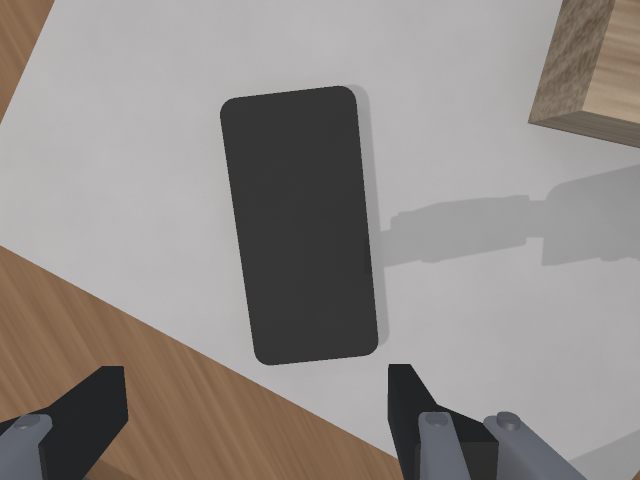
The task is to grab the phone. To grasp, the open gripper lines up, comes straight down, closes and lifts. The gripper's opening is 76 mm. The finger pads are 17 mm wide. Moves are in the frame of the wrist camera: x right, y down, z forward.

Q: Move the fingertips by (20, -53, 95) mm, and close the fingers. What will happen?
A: A finger hits the phone on the way in.

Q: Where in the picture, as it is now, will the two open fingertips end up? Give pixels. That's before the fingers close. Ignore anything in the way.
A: (250, 223) and (396, 222)

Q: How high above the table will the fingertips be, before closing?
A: 6 mm
